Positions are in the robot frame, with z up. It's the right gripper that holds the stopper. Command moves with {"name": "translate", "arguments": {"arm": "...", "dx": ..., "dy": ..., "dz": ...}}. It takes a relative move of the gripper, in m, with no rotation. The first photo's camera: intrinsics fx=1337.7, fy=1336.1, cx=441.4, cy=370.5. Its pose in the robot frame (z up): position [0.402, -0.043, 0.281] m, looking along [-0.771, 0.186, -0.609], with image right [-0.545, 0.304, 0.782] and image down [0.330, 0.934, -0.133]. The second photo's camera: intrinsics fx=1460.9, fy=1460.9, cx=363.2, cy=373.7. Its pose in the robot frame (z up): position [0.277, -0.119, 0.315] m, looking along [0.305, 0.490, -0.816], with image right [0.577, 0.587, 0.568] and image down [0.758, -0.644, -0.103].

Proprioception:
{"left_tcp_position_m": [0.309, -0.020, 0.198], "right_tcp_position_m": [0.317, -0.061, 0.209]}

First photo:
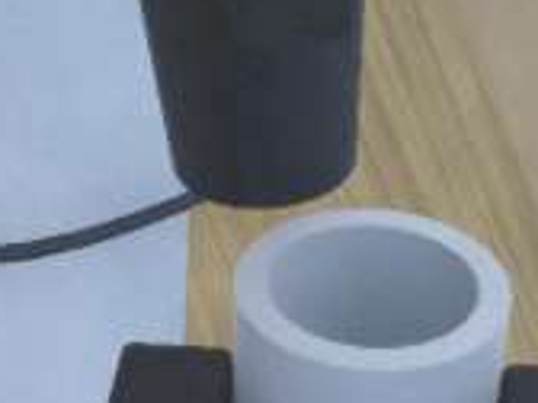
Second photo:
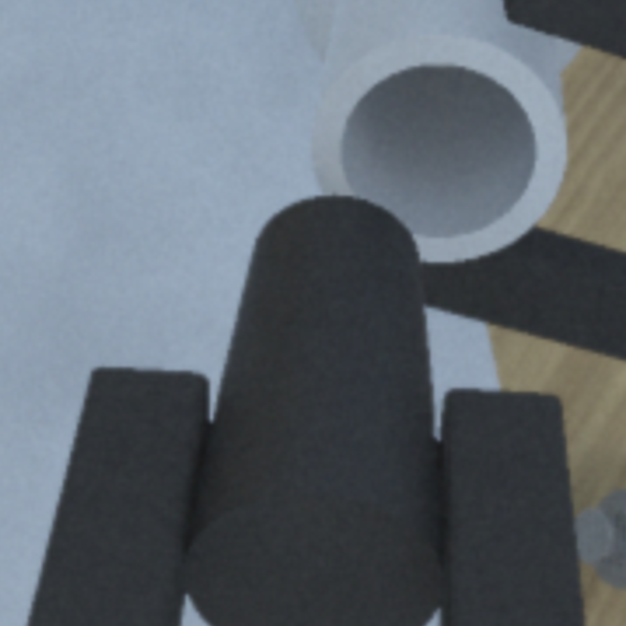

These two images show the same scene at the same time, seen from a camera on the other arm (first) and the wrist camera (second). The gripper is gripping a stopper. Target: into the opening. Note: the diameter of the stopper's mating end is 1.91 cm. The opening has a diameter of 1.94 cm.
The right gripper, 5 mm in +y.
{"name": "translate", "arguments": {"arm": "right", "dx": 0.000, "dy": 0.005, "dz": 0.000}}
